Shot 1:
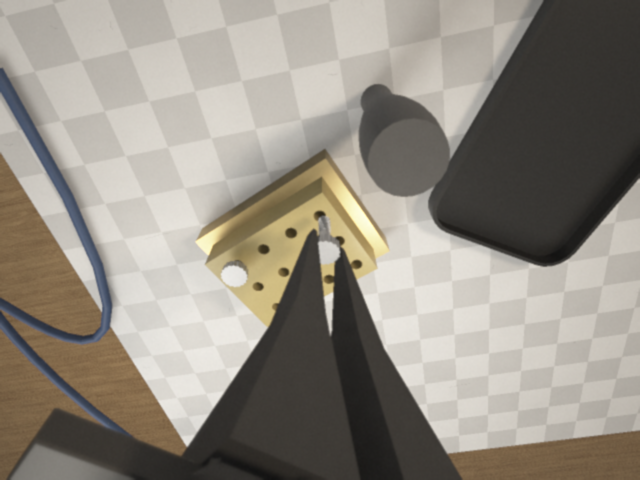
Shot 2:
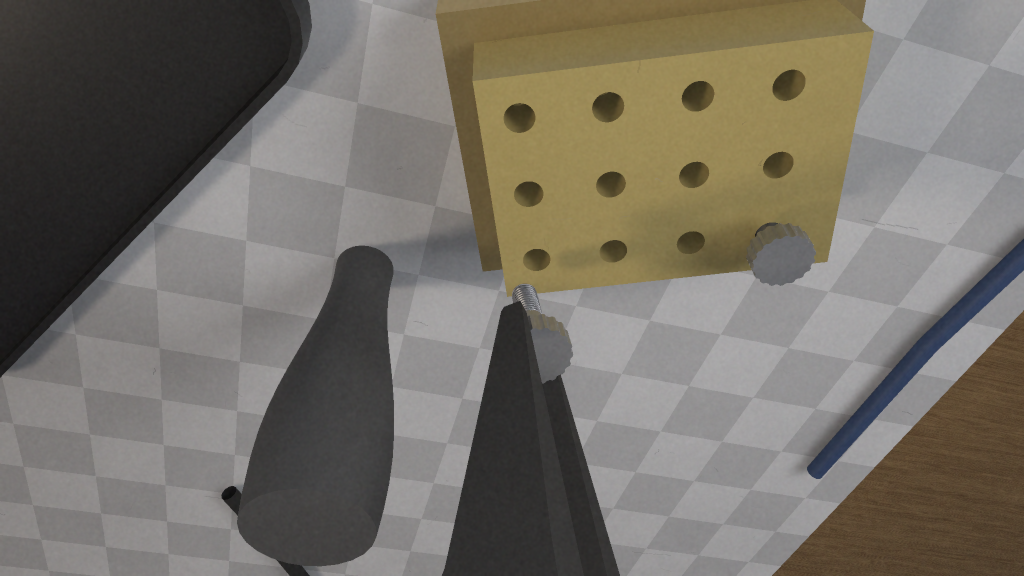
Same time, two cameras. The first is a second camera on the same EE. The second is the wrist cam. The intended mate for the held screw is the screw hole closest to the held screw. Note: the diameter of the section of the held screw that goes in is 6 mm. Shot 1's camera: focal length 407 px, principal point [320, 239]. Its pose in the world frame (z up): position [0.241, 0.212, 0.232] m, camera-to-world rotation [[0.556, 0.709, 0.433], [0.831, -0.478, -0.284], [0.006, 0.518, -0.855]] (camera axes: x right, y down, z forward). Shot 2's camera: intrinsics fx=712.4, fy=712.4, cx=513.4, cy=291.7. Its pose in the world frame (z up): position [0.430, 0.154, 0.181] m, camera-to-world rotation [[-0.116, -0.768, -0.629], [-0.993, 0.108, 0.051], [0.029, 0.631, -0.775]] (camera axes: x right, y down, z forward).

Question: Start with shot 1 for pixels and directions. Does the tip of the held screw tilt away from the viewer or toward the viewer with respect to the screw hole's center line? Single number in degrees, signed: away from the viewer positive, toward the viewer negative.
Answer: -8.7

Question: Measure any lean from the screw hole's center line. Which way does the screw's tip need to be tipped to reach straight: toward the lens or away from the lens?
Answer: Away from the lens, by 8.7°.

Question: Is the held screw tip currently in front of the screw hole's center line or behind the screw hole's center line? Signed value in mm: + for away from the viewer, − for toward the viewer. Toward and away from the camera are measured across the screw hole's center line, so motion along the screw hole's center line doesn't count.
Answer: -3.2

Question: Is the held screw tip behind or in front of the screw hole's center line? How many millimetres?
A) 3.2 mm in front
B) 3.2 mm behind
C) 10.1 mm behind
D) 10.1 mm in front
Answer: A

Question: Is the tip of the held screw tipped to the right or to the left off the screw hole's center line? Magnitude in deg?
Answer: 1.0° right
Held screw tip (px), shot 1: [324, 220]
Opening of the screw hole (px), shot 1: [319, 216]
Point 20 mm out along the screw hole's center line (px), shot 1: [319, 235]
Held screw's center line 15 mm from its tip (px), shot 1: [324, 239]
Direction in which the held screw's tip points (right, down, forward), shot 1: [0.01, -0.64, 0.77]
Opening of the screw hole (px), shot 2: [536, 260]
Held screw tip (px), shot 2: [524, 293]
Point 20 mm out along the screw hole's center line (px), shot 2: [541, 313]
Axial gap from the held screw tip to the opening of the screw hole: 10.7 mm
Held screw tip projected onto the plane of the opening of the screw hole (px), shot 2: [522, 266]
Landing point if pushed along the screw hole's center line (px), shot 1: [324, 210]

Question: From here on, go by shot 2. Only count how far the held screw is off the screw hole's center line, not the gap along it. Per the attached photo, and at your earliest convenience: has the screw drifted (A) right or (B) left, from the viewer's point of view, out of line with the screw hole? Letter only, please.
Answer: B

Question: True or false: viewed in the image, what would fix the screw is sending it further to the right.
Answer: True
